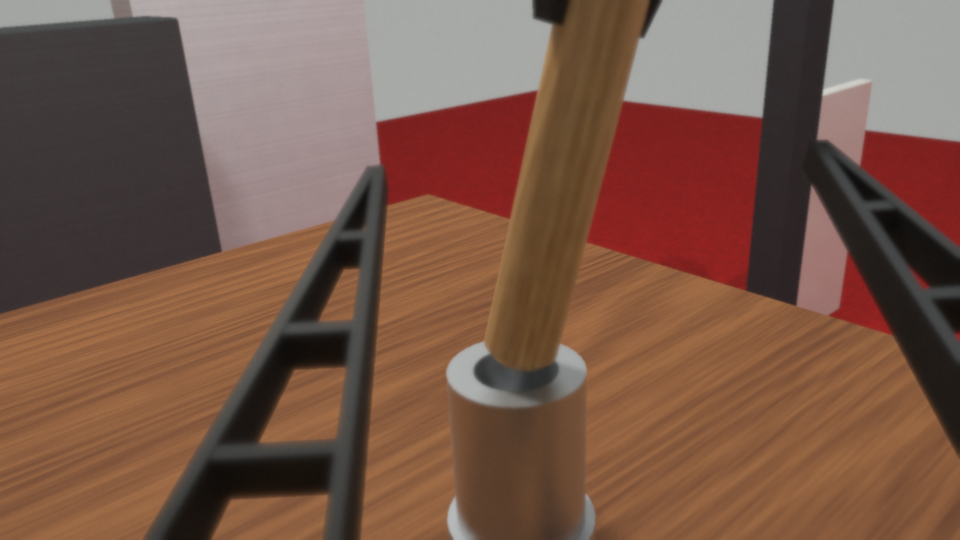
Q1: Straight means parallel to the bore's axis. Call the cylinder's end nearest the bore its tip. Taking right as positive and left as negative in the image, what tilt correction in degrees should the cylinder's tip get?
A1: 13°
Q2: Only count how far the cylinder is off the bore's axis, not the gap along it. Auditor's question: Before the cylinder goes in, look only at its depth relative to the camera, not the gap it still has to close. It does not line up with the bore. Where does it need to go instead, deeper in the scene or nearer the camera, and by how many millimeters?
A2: Deeper in the scene, 0.8 mm
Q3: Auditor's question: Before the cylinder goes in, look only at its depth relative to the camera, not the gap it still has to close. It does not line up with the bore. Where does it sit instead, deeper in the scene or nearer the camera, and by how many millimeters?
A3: Nearer the camera, 0.8 mm
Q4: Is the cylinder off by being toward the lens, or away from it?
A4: Toward the lens, 0.8 mm.
